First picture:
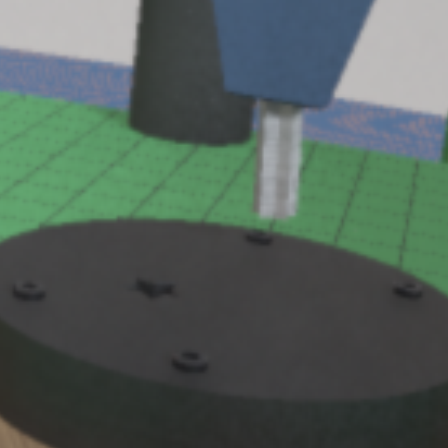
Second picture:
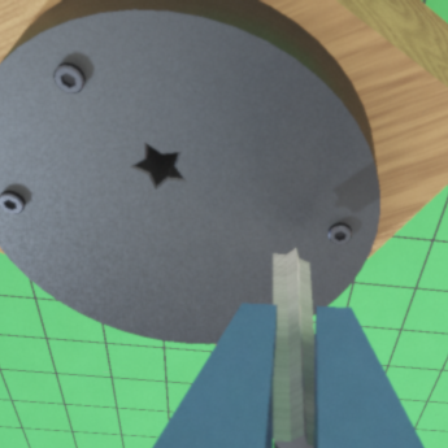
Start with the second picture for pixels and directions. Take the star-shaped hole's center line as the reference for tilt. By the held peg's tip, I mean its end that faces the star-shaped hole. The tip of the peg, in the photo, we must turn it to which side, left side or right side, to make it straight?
right
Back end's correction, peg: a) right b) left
b
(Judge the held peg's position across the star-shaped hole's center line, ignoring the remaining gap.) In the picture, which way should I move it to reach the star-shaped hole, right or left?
left
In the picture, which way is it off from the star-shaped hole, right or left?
right
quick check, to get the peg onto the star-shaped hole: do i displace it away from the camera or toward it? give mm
toward the camera, 11.8 mm
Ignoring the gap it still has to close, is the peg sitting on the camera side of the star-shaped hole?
No
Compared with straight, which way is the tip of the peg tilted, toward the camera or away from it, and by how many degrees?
Away from the camera, 4°
